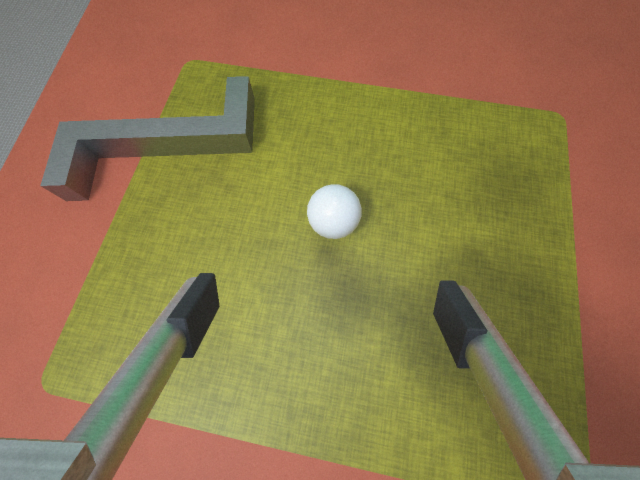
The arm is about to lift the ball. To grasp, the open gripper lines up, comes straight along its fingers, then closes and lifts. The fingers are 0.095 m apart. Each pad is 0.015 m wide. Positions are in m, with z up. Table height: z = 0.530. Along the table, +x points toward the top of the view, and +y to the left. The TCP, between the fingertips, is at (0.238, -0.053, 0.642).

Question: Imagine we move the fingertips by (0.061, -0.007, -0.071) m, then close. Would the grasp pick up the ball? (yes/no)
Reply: no

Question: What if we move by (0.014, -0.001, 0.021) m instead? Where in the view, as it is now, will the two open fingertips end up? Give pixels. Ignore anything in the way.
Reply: (208, 243) and (453, 250)

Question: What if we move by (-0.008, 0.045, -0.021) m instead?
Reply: (139, 314) and (331, 321)
